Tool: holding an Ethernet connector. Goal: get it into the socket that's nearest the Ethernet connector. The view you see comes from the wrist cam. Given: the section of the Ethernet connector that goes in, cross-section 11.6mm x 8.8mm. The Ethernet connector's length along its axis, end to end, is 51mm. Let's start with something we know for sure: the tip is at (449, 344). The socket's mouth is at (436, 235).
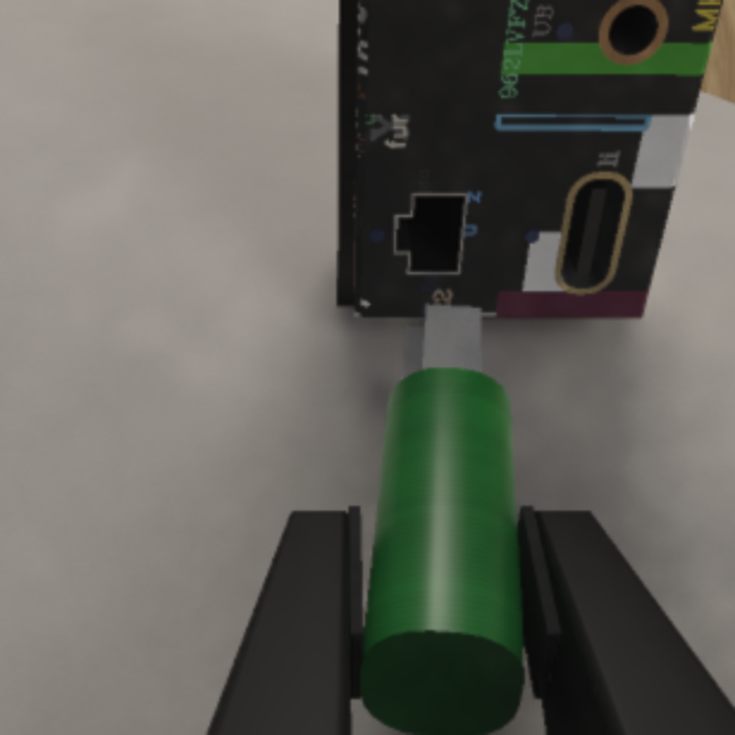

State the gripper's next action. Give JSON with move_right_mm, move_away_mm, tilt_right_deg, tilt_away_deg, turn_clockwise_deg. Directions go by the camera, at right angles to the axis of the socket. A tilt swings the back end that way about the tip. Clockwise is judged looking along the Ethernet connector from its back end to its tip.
{"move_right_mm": 0.6, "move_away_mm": -2.8, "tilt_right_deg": 6, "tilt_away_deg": 1, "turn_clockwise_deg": 0}
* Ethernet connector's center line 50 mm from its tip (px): (441, 675)
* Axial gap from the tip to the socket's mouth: 0.023 m
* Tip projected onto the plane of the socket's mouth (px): (435, 252)
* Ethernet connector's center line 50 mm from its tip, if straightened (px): (502, 678)
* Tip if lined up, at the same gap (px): (451, 325)
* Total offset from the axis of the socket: 0.003 m
